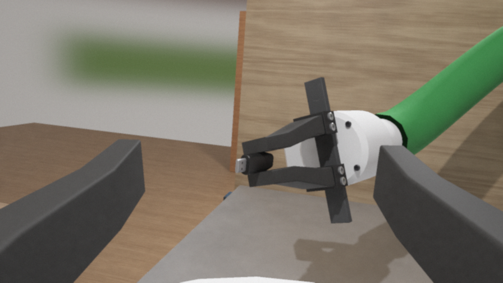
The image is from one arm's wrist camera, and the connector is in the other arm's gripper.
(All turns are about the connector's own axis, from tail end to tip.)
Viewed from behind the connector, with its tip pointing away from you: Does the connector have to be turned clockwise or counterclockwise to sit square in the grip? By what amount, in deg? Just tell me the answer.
clockwise, 20°

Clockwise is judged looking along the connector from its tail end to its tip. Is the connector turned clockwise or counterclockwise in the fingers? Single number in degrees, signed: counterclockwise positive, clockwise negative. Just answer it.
+20

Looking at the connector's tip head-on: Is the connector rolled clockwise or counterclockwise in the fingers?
clockwise
